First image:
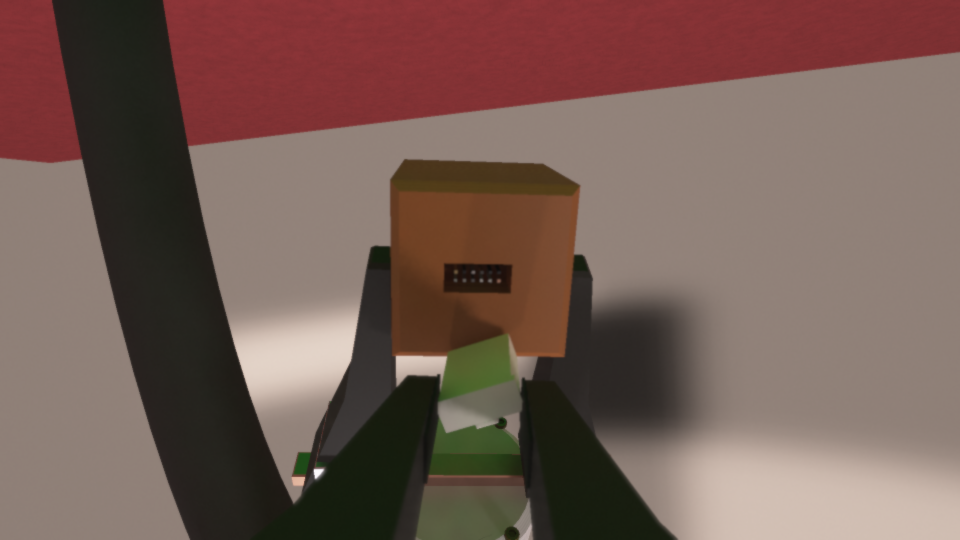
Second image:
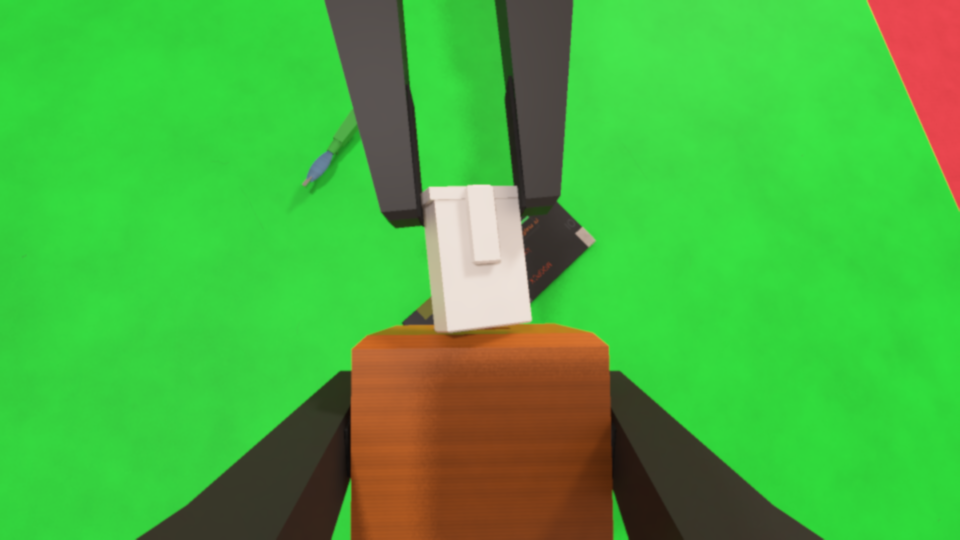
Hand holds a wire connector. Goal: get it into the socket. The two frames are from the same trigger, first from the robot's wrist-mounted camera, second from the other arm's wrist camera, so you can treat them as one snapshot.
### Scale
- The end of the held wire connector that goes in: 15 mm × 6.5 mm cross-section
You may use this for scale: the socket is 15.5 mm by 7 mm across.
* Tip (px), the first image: (482, 353)
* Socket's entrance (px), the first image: (477, 278)
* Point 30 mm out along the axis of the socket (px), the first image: (488, 332)
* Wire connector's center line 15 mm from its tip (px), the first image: (480, 385)
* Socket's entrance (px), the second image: (471, 328)
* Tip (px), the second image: (483, 327)
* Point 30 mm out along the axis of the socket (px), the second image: (470, 182)
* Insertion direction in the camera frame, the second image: [0.01, 1.00, -0.06]
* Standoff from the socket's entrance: 1.1 mm
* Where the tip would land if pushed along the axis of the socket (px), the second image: (483, 333)
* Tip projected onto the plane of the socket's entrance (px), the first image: (482, 351)
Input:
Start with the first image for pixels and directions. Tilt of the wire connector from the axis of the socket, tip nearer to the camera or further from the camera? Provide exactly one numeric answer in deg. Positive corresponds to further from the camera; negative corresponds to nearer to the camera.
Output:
1
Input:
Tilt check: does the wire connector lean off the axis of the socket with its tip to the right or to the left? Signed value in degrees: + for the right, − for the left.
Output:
5
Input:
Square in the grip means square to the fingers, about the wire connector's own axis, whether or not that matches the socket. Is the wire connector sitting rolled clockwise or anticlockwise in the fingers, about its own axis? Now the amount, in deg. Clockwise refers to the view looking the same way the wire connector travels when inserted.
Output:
21 degrees anticlockwise
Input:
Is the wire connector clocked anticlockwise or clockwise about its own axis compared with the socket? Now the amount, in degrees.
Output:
21 degrees anticlockwise
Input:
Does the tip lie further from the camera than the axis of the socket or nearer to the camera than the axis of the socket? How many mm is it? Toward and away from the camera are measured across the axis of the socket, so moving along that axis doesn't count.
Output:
18.3 mm further
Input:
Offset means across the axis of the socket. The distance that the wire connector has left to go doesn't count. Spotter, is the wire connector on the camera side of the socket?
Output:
No
